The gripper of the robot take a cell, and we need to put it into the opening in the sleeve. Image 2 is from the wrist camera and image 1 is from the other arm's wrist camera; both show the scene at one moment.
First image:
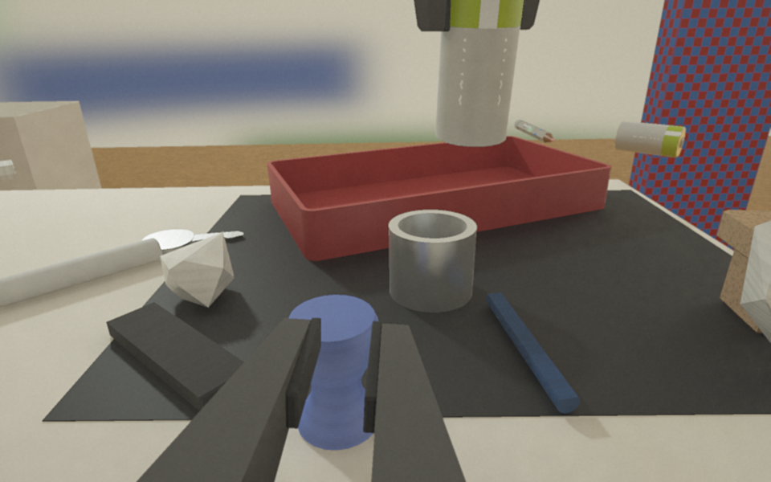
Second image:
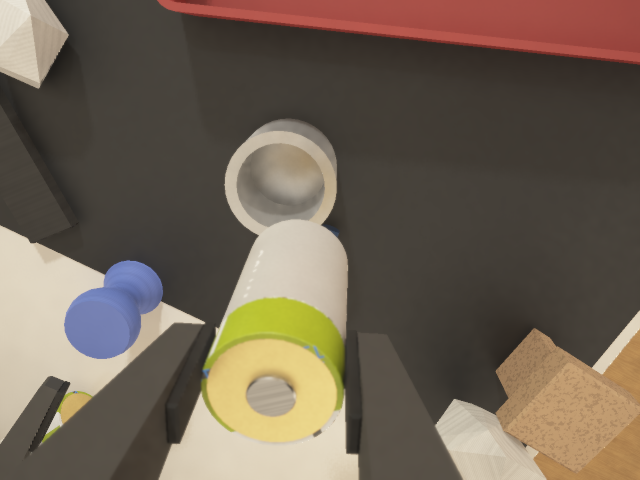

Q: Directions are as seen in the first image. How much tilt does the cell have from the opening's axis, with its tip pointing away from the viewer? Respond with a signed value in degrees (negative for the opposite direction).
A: 5
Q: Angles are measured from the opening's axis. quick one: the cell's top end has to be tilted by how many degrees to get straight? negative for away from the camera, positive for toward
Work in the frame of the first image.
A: -5°
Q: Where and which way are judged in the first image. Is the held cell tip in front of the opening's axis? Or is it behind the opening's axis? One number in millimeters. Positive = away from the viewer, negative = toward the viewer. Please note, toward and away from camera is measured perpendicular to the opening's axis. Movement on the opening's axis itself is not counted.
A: -4.3
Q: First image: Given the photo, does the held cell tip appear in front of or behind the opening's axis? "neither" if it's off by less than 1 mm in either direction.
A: In front
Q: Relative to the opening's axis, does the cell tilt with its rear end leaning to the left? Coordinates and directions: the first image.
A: No
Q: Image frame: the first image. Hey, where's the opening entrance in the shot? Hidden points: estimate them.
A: (432, 224)
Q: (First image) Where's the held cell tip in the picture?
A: (470, 136)
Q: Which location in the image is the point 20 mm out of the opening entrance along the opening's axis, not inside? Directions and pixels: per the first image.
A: (433, 178)
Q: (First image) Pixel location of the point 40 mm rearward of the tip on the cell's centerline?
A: (480, 18)
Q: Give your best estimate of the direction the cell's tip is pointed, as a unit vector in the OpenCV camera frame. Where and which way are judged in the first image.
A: [0.00, 0.87, 0.49]
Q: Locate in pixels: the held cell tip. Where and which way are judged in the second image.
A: (298, 264)
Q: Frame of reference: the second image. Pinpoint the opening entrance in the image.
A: (280, 187)
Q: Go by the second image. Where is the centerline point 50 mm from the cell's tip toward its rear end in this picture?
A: (271, 393)
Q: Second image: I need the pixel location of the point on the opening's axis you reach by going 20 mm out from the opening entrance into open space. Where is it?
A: (273, 204)
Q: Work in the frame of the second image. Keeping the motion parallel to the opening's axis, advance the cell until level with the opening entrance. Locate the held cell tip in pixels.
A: (306, 220)
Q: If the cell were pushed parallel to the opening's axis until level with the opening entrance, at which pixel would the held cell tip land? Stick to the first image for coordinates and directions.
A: (465, 230)
